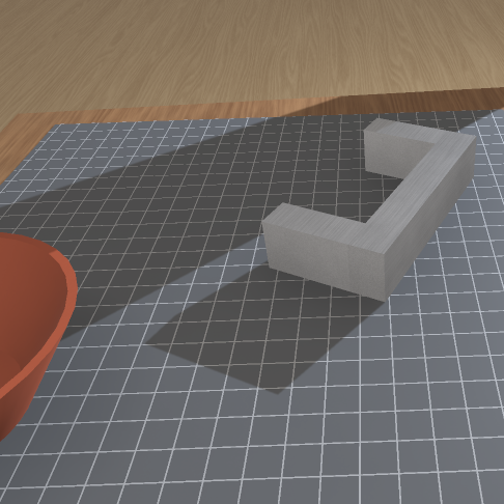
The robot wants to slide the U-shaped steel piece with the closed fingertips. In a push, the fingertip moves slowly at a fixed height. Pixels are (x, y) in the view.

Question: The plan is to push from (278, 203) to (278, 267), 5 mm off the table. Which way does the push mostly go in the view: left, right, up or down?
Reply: down

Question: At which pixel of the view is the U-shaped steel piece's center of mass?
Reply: (396, 200)

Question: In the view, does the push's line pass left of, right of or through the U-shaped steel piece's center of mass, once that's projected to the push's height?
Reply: Left of it

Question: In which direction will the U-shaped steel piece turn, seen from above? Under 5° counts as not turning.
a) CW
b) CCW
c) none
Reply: b
